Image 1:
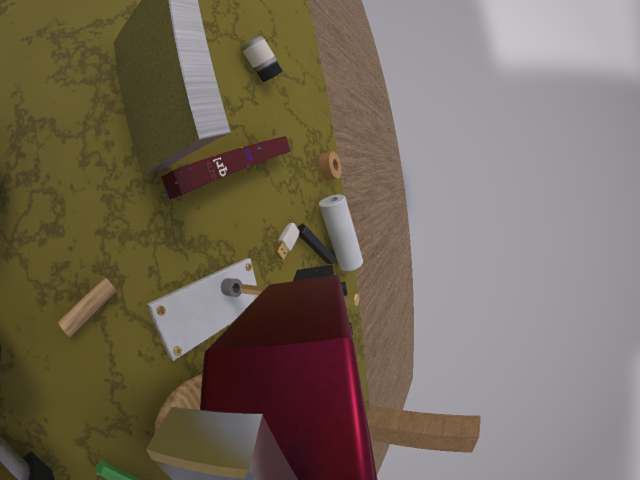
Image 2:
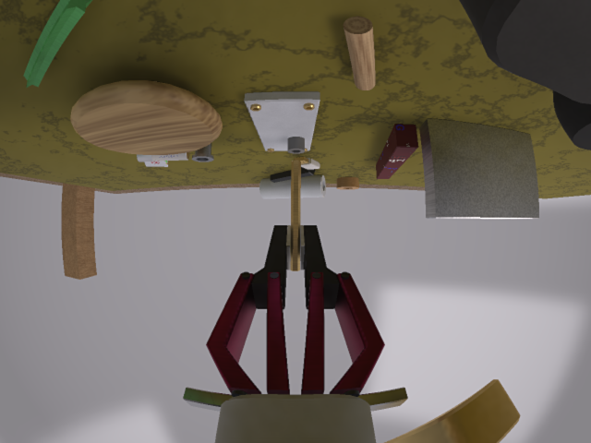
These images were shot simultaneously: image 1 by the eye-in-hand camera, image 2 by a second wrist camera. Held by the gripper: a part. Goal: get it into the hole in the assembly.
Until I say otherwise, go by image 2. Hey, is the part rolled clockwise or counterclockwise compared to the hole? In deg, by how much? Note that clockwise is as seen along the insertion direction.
Hard to tell from this view: somewhere between 3.0° clockwise and 26.0° counterclockwise. A closer look or another angle would help.
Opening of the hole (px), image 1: (236,288)
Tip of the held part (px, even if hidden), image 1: (243,288)
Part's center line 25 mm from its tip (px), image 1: (270,292)
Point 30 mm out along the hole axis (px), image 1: (267,291)
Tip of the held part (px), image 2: (296,160)
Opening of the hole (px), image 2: (296,151)
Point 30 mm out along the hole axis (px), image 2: (296,190)
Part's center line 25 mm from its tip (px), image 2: (295,193)
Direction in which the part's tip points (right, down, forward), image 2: [0.01, -1.00, 0.00]
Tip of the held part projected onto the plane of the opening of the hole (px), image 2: (296,151)
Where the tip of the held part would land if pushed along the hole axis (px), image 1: (236,288)
